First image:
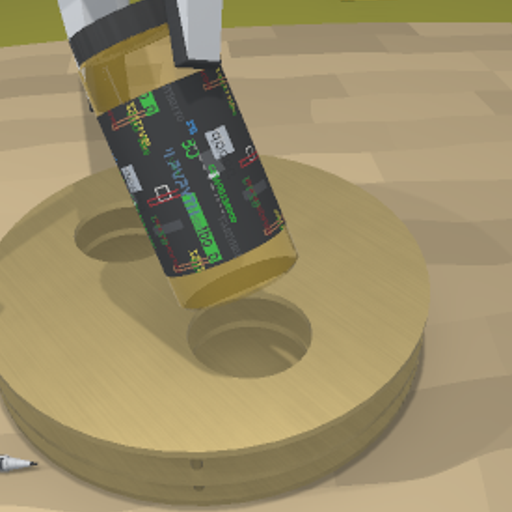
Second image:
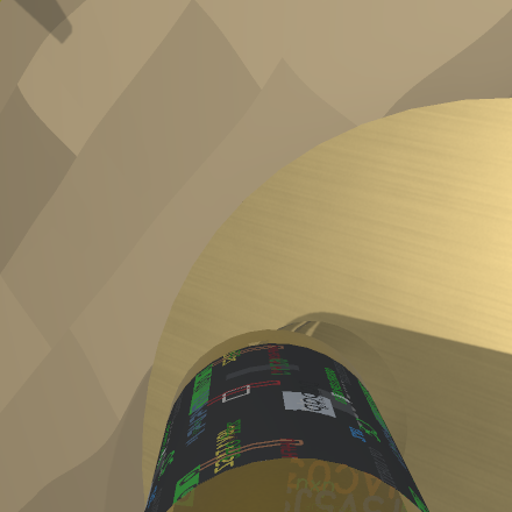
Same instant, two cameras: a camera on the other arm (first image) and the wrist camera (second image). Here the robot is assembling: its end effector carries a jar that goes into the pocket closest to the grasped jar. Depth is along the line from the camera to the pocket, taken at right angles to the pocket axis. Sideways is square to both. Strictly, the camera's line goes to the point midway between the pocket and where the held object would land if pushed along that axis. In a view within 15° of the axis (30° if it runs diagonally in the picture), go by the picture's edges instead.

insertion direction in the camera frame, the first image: [0.01, 0.80, 0.61]
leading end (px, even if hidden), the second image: (272, 428)
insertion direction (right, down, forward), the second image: [0.54, -0.02, 0.84]
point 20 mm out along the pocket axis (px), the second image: (285, 430)
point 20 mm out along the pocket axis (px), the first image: (249, 300)
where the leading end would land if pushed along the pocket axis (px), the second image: (323, 405)
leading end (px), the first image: (240, 282)
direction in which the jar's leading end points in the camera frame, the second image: [0.00, -0.12, 0.99]
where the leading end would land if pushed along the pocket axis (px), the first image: (241, 334)

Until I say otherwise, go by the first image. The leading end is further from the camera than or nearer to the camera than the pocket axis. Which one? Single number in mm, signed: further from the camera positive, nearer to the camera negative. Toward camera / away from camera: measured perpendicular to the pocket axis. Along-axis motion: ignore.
-1.3

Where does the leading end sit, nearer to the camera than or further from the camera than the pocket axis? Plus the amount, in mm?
nearer, 1.3 mm
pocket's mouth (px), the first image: (249, 332)

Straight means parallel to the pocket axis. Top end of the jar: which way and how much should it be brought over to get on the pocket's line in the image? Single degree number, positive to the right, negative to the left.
21.6°

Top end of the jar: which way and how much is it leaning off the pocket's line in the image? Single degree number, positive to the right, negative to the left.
-21.6°

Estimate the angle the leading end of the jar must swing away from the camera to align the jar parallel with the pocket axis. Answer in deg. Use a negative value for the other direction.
25.2

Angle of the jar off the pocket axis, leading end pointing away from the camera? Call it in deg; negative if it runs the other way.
-25.2
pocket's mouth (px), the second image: (316, 415)
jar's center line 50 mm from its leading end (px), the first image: (195, 177)
